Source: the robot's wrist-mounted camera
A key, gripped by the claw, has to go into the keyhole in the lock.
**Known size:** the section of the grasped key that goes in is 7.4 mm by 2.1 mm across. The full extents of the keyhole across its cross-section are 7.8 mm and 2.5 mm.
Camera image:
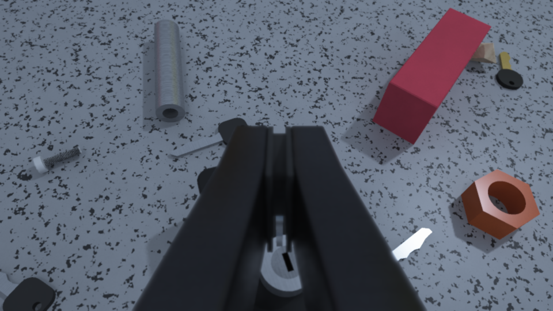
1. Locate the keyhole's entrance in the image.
(287, 261)
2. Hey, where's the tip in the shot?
(279, 243)
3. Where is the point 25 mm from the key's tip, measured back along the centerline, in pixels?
(279, 207)
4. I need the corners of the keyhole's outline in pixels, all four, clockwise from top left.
(281, 253), (287, 251), (294, 270), (288, 272)
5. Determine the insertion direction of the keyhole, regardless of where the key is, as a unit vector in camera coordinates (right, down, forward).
[-0.07, 0.55, 0.83]
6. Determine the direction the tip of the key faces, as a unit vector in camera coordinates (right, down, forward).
[0.00, 0.61, 0.80]
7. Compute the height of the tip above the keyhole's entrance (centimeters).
2.2
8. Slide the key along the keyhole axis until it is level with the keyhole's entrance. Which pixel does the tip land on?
(275, 263)
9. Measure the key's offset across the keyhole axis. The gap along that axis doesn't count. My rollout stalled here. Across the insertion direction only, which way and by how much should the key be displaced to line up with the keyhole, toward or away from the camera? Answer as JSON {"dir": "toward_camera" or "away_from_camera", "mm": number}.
{"dir": "away_from_camera", "mm": 2}
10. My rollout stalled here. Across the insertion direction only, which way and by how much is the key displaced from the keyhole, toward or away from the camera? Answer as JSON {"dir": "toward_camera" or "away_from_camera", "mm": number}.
{"dir": "toward_camera", "mm": 2}
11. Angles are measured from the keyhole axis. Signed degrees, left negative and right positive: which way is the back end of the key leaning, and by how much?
-5°
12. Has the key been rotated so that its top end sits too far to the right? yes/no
no
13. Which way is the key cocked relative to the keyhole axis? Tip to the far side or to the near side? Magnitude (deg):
3 degrees to the near side
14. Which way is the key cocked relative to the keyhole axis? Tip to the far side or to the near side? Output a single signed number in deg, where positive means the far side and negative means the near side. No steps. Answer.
-3
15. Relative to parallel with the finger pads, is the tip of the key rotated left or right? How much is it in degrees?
0 degrees
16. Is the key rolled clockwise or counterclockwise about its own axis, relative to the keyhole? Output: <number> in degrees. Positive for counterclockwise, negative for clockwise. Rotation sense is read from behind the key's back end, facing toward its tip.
-19
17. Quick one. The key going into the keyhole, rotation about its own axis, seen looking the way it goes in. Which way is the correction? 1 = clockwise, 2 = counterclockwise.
2
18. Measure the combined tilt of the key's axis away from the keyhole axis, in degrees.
6
